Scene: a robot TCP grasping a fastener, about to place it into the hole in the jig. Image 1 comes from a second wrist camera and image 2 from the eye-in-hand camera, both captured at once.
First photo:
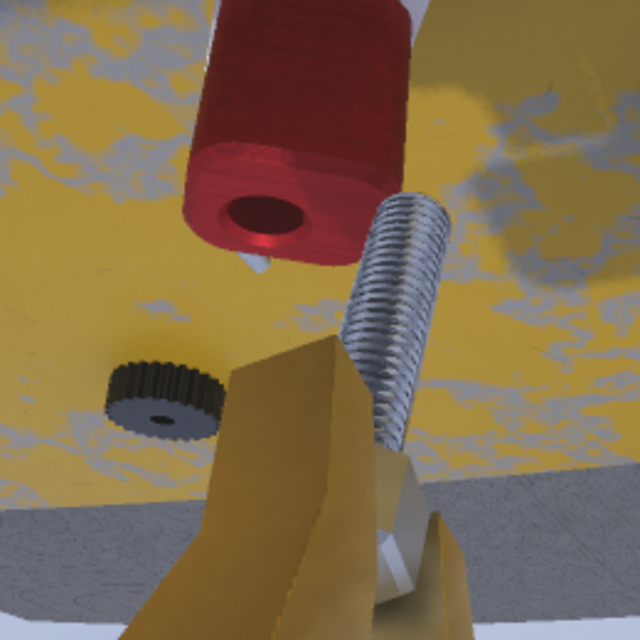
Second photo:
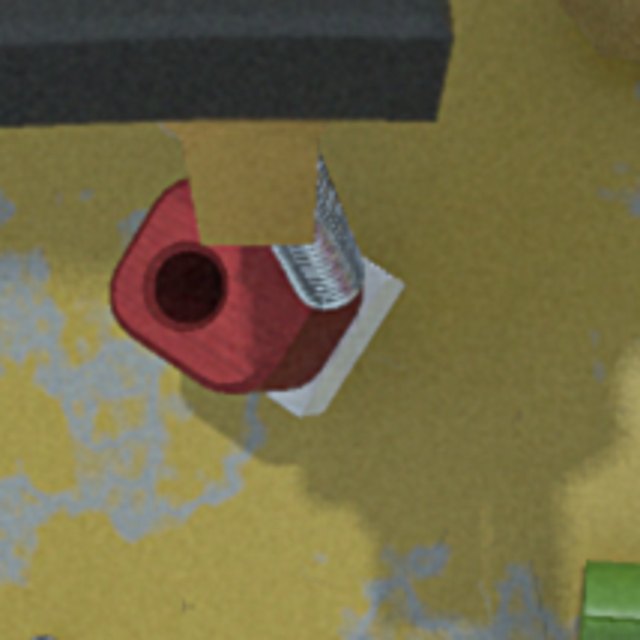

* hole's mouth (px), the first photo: [264, 222]
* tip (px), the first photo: [413, 220]
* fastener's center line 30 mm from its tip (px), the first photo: [377, 359]
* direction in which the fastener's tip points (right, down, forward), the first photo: [0.21, -0.69, 0.69]
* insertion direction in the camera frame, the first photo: [0.08, -0.90, 0.43]
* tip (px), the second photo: [329, 276]
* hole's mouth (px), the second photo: [185, 286]
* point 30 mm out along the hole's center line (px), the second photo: [115, 271]
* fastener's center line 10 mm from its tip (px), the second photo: [316, 248]
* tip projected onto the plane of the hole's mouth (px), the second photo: [335, 279]
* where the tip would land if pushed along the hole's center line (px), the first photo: [415, 196]
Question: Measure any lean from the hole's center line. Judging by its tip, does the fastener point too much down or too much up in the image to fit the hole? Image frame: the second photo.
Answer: down
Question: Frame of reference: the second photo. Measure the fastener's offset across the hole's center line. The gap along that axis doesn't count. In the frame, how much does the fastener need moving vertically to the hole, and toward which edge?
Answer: 8.2 mm, toward the bottom edge
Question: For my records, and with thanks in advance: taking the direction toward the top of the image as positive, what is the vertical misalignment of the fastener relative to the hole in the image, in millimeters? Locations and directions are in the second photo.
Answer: +8.2 mm
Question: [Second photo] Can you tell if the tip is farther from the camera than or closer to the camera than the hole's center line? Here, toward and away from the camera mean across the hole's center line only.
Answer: closer
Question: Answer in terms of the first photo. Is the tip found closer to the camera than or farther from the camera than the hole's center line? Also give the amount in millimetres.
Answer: closer, 11.8 mm
